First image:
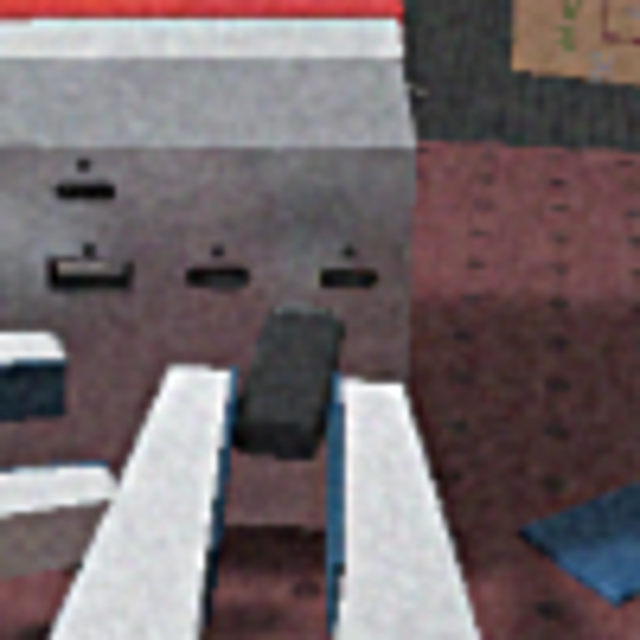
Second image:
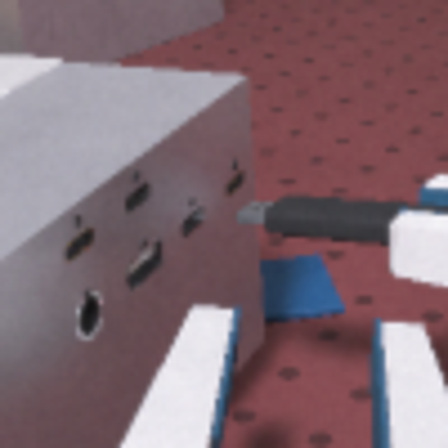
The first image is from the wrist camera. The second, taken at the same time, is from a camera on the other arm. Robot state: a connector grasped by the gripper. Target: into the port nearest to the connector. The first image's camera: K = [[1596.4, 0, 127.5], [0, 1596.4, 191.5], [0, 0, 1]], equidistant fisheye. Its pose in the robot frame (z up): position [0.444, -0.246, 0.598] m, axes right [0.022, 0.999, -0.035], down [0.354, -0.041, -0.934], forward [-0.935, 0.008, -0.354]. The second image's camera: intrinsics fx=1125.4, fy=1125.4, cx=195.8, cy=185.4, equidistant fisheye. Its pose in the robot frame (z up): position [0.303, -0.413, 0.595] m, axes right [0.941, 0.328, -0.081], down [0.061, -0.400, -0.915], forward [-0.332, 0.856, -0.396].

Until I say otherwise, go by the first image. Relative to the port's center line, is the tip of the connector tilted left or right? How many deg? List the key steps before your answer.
Tip at (308,312)
30 mm back along its center line: (288,393)
If it were straight, that would be at (306,413)
The difference has a component of 17.9 px left
At about 7.96 px/mm, that's 17.9 / 7.96 = 2.2 mm
Its rear end leans asin(2.2 / 30) = 4° that way, so its tip points right
Answer: right, 4°

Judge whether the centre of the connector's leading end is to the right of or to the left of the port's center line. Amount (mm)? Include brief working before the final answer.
Tip at (308,312), port at (347,278)
Gap along the axis ≈ 4.7 mm
Pushed straight in, it lands at (309,298)
Its miss has a component of 38.8 px left
Scale that way ≈ 6.88 px/mm
Offset = 38.8 / 6.88 = 5.6 mm
Answer: left, 5.6 mm

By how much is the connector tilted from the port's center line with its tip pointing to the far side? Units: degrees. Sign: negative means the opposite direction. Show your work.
If it were straight, the connector would be seen about 25° from end-on
It's seen about 20° from end-on
Its rear end leans 25 - 20 = 5° to the near side, so its tip points to the far side
Answer: 5

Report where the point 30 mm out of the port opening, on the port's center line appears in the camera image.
(350,374)

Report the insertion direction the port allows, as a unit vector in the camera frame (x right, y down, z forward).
[0.11, -0.36, 0.93]

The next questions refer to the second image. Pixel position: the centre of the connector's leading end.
(245,211)

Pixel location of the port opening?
(235,183)

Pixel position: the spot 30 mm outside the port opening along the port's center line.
(374,201)

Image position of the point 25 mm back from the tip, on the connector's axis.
(360,221)

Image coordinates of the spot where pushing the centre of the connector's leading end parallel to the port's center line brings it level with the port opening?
(224,208)
